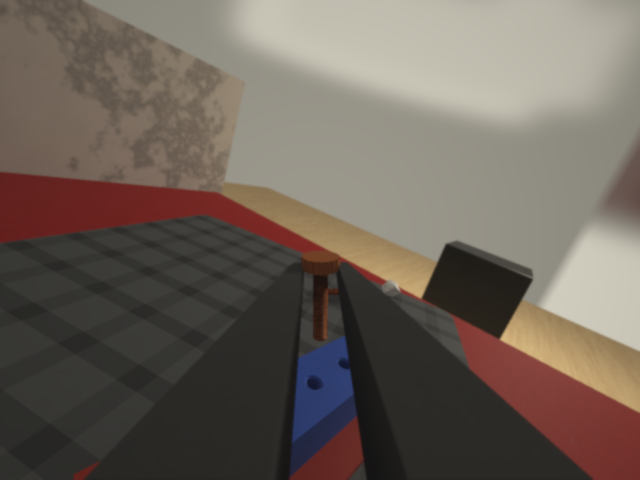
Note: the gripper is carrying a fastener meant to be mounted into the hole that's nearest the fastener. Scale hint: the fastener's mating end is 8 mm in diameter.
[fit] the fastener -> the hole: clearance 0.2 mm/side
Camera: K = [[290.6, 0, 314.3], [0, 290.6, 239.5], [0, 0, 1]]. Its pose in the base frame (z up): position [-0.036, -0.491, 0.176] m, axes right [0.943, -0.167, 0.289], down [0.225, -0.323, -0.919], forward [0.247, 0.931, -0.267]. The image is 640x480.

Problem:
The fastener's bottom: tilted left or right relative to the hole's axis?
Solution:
right

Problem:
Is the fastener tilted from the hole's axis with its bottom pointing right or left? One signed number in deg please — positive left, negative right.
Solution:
-16.7

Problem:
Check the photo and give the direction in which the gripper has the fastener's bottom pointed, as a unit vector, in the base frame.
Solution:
[0.28, -0.08, -0.96]

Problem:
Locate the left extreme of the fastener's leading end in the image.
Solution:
(313, 336)

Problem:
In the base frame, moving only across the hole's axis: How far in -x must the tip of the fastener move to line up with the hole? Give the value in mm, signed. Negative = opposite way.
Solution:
-5

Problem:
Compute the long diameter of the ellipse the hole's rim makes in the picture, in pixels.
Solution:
15 px

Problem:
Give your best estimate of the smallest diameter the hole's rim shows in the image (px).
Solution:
11 px

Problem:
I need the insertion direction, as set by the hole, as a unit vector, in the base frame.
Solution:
[0.00, 0.00, -1.00]

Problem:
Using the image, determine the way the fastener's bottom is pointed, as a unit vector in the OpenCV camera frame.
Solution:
[0.00, 0.97, 0.25]

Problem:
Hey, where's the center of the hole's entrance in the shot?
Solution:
(314, 382)

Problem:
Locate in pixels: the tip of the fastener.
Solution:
(320, 337)

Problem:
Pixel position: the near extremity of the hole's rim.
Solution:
(312, 387)

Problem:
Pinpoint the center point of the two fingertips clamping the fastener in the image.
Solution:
(320, 269)
